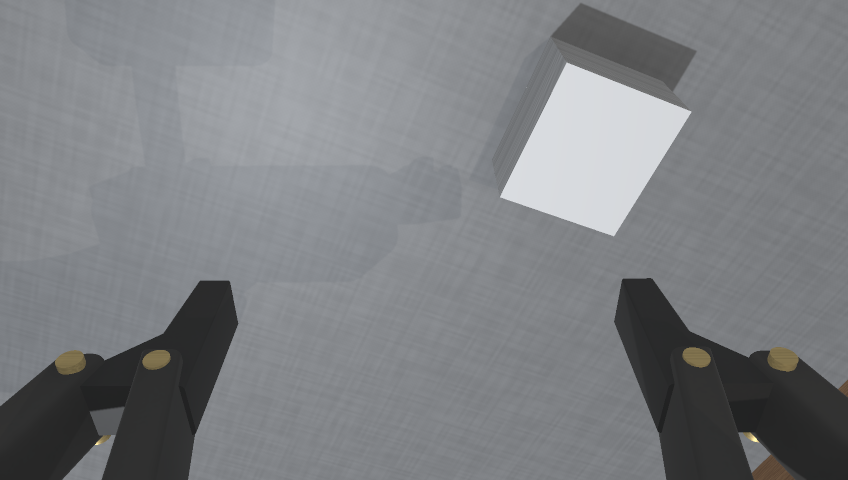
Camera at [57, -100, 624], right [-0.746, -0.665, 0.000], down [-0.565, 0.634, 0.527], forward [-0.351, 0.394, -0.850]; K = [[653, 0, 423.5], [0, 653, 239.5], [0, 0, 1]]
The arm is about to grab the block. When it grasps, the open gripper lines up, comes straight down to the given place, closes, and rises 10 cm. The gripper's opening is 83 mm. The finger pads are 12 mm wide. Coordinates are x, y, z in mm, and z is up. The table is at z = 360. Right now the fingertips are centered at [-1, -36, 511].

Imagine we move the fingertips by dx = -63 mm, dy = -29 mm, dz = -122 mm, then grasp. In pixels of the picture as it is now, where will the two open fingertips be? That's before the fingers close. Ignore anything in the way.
[488, 154] and [700, 153]

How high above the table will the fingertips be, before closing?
29 mm

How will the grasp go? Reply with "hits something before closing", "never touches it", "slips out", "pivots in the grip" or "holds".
holds
